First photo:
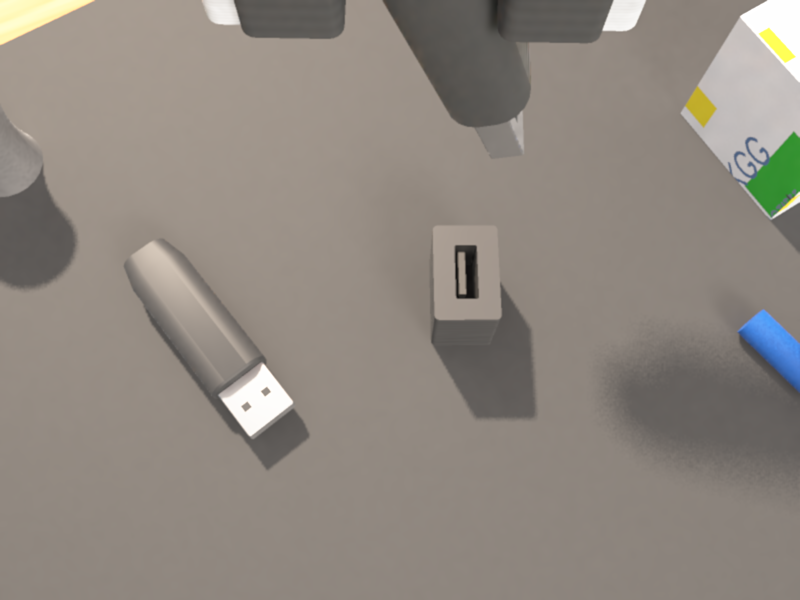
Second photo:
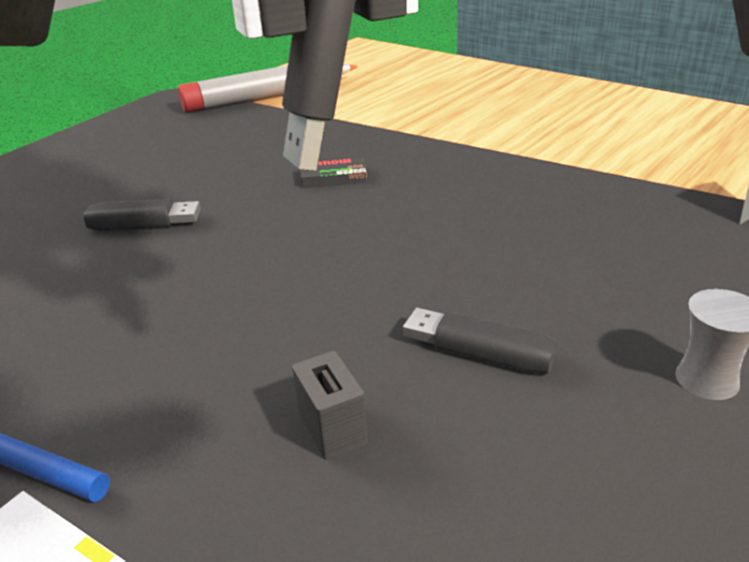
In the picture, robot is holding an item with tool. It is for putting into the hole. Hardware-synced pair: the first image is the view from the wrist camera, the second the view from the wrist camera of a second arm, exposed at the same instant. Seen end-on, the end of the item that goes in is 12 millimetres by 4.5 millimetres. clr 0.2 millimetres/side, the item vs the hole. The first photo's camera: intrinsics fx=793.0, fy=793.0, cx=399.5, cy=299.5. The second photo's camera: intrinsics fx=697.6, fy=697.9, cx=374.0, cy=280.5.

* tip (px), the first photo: [506, 116]
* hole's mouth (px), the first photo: [466, 271]
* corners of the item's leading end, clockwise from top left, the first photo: [488, 78], [521, 73], [524, 155], [490, 159]
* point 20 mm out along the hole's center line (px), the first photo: [475, 234]
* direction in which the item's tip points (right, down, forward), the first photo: [0.31, 0.21, 0.93]
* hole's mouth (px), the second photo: [326, 379]
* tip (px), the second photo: [299, 163]
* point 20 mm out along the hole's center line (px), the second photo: [320, 323]
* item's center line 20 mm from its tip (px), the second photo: [313, 78]
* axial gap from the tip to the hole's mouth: 66.1 mm
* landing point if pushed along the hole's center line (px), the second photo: [323, 372]
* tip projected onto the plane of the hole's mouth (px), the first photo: [466, 284]

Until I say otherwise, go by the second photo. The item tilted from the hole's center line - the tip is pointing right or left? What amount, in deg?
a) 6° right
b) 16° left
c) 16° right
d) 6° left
b

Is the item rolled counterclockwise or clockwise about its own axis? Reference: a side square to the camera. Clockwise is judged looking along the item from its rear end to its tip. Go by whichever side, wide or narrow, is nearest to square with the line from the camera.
counterclockwise

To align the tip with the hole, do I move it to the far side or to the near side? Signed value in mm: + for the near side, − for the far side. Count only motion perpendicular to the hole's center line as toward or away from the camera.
2.8

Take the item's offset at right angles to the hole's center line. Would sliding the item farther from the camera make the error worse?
Yes

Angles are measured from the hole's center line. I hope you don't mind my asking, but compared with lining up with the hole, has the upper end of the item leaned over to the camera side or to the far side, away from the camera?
Far side

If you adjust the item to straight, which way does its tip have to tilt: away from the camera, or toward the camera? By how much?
Away from the camera, 11 degrees

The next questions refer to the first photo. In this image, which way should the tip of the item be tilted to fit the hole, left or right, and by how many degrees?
Left, 16 degrees
